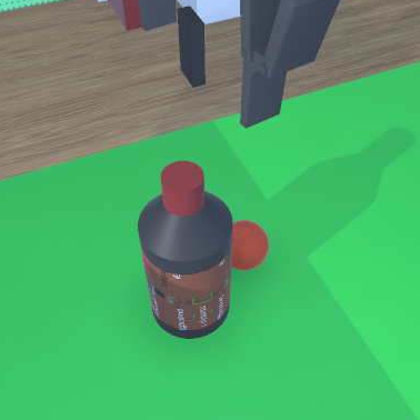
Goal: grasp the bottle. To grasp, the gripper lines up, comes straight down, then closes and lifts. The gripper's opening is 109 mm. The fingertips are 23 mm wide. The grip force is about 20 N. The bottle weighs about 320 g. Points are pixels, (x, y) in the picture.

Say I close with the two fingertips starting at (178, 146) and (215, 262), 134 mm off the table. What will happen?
It's held firmly, and lifts cleanly.
